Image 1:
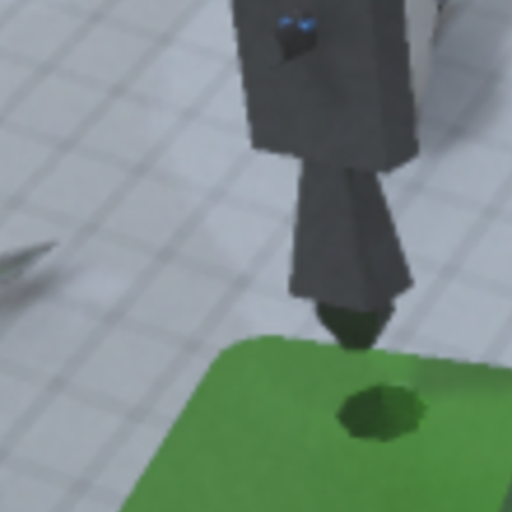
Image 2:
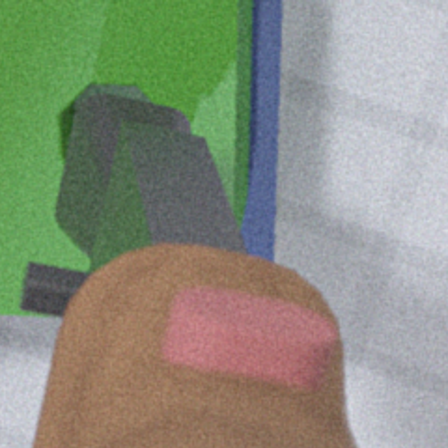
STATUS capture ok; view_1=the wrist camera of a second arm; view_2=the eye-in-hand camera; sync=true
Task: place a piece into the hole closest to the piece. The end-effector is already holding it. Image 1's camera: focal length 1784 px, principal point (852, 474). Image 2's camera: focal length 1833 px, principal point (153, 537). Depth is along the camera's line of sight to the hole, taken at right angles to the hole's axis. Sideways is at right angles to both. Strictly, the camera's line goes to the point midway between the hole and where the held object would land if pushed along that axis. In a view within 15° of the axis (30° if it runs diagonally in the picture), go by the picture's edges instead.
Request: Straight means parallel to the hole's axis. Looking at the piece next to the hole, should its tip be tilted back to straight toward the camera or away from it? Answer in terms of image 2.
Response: Its tip should be tilted back toward the camera.
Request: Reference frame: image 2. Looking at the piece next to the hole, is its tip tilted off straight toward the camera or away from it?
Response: Its tip is tilted off away from the camera.
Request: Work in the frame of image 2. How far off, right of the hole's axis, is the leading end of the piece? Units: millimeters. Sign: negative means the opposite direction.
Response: 0.5
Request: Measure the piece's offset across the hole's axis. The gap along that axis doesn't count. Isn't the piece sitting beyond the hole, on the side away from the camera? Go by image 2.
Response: No
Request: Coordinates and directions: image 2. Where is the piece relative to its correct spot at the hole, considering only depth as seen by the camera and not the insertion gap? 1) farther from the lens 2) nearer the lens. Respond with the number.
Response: 2
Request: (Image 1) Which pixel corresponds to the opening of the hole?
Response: (382, 411)
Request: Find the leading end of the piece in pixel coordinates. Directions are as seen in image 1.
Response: (358, 345)
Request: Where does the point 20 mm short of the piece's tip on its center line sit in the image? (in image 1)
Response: (339, 188)
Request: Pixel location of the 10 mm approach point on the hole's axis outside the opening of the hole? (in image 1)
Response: (372, 347)
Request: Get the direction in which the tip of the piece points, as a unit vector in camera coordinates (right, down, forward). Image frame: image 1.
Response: [-0.04, 0.86, 0.52]
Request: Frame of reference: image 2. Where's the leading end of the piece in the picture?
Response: (116, 147)
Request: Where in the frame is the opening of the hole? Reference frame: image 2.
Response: (114, 139)
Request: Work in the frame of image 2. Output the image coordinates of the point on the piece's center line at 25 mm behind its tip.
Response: (138, 243)
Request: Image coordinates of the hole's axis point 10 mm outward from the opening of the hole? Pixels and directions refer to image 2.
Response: (97, 178)
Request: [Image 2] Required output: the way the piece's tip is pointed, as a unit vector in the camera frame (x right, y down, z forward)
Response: [-0.08, -0.48, 0.87]
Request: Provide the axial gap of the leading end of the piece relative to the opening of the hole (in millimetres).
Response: 8.8
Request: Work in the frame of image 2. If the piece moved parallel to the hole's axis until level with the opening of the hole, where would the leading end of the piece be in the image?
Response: (130, 114)
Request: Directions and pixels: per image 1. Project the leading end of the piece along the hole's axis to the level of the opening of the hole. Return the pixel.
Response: (367, 400)
